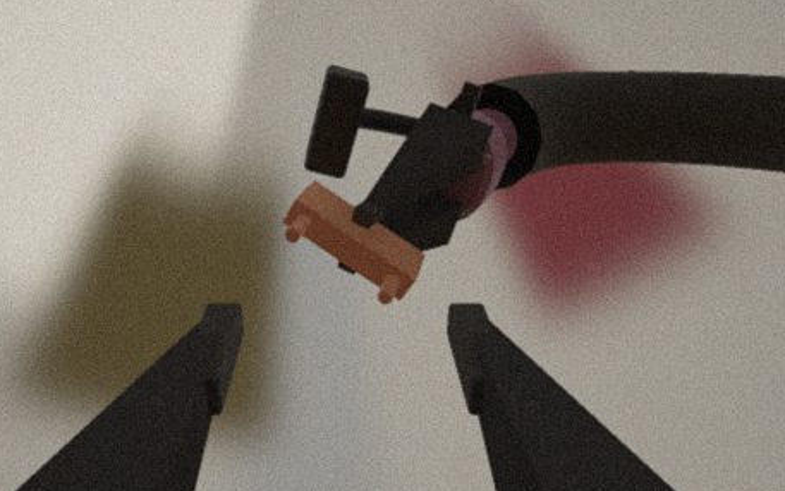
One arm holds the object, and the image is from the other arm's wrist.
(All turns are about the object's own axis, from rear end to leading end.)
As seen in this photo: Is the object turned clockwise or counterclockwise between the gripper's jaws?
Clockwise
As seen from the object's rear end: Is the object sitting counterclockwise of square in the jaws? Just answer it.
Yes
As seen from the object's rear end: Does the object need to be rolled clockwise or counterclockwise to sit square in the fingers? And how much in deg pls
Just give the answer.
Clockwise, 15.3°
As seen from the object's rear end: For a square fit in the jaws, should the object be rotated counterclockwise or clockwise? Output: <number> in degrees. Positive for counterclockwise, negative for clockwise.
-15.3
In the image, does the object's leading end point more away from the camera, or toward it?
Toward
